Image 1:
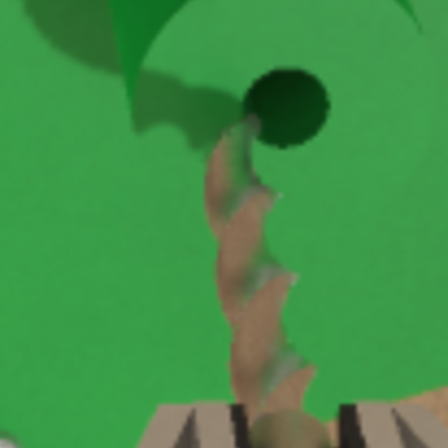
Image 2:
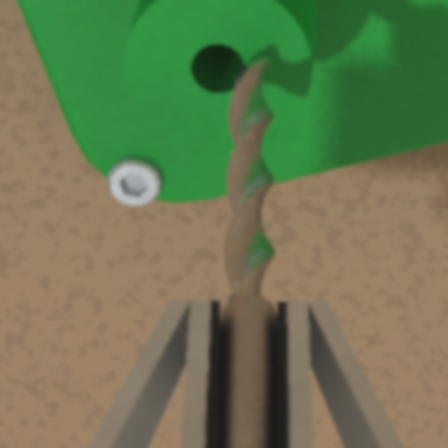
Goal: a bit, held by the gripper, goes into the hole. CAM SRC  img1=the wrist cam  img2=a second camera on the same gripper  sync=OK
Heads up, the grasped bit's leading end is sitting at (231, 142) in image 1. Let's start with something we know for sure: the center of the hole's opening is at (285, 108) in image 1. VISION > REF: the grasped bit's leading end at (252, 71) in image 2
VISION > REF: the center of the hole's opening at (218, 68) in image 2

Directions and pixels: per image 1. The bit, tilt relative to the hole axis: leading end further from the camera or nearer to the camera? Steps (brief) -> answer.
If it were straight, the bit would be seen about 27° from end-on
It's seen about 22° from end-on
Its back end leans 27 - 22 = 5° nearer to the camera, so its leading end points further from the camera
=> further

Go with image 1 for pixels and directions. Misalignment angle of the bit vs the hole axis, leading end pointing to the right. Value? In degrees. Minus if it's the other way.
2
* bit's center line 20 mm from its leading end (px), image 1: (257, 288)
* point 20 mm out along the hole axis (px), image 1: (335, 272)
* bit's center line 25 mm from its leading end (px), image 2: (250, 221)
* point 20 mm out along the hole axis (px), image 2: (201, 169)
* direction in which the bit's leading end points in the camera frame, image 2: [0.01, -0.60, 0.80]
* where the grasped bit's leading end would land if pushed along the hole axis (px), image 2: (253, 60)
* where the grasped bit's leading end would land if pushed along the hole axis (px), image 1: (227, 124)
